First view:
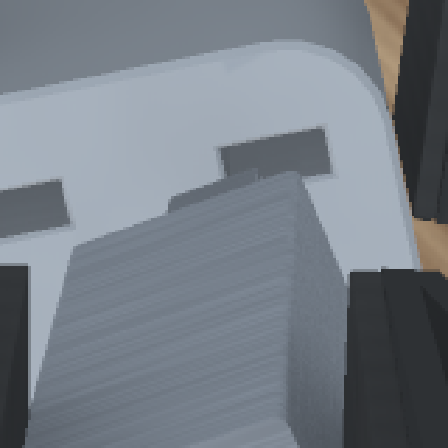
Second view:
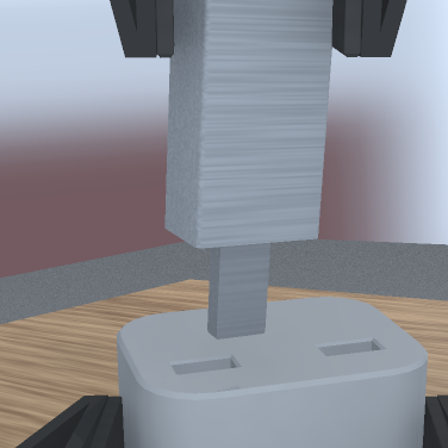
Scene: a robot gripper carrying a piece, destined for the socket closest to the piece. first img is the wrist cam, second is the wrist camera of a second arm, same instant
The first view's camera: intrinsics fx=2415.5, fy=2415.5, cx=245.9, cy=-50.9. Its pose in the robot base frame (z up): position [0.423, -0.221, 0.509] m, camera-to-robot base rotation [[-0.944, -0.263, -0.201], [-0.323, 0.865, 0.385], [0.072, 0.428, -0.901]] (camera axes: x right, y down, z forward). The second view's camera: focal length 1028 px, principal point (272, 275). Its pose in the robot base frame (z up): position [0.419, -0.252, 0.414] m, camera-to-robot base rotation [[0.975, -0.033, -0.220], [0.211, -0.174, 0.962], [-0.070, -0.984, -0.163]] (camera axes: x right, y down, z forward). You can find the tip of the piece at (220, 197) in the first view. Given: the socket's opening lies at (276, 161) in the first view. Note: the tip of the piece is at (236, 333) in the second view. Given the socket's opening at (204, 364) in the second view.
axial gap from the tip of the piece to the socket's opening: 2.7 mm
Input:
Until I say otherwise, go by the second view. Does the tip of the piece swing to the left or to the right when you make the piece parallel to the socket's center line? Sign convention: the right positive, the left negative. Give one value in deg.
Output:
3
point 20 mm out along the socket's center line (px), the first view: (286, 309)
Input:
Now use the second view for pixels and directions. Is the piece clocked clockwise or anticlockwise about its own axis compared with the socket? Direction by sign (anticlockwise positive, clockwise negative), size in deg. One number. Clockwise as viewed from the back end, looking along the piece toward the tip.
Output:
10
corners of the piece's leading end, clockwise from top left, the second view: (207, 332), (255, 326), (265, 333), (216, 339)
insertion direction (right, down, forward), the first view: [-0.01, -0.28, 0.96]
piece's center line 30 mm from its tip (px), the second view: (252, 20)
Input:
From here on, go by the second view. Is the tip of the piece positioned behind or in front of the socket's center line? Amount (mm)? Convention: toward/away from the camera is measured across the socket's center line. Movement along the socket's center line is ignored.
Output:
behind, 1.3 mm
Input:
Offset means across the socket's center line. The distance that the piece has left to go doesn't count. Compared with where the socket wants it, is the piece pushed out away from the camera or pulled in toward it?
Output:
Pushed out
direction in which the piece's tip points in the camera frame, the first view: [0.04, -0.29, 0.96]
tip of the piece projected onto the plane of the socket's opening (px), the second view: (236, 358)
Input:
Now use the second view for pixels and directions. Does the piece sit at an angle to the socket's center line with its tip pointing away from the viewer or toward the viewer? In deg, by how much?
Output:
toward, 1 deg
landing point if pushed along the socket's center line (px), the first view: (220, 179)
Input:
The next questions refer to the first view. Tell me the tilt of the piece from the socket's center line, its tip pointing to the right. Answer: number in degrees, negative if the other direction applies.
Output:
3
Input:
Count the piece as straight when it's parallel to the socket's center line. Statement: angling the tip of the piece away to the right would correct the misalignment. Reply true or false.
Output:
false
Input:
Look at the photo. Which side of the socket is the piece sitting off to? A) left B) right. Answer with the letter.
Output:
A
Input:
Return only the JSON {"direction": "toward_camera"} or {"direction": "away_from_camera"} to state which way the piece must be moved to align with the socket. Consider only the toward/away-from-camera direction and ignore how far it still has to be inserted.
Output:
{"direction": "toward_camera"}
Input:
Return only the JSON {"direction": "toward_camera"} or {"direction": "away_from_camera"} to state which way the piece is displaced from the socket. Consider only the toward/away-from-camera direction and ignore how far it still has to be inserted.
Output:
{"direction": "away_from_camera"}
